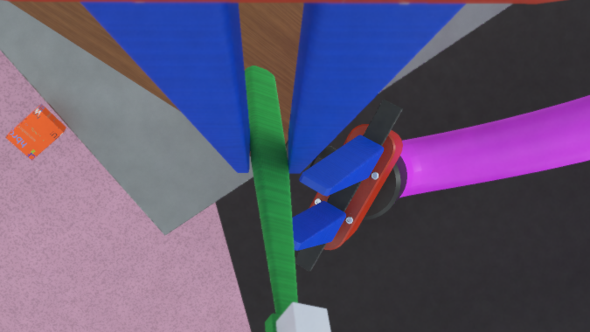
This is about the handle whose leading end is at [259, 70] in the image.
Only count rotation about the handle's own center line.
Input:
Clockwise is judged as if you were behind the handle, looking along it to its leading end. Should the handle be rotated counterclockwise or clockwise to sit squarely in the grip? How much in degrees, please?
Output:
counterclockwise, 23.9°
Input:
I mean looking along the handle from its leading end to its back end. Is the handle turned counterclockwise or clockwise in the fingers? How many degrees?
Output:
counterclockwise, 23.9°
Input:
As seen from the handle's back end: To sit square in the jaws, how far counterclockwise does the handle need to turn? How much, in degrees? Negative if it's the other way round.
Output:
23.9
